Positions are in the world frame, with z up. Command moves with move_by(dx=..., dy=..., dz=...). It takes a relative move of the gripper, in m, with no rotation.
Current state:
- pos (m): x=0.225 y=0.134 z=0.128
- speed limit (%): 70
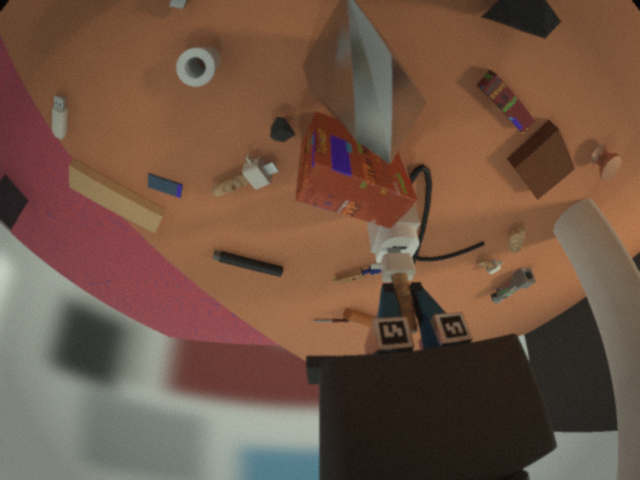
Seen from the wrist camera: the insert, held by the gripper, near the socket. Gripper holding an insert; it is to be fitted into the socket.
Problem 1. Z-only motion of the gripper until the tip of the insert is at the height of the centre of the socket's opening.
move_by(dx=0.000, dy=0.000, dz=0.000)
